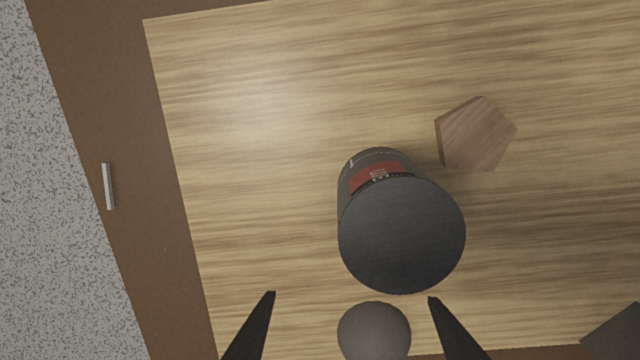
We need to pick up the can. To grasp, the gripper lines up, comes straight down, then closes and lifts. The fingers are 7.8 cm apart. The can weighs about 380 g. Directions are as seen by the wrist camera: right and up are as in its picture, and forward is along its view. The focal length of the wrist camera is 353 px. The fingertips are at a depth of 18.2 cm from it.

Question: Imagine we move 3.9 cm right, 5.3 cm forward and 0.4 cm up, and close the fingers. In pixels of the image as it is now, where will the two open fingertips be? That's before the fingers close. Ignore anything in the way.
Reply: [343, 262] and [461, 266]

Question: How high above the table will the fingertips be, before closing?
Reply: 8.6 cm

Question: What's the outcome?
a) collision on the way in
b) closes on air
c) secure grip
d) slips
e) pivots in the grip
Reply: d
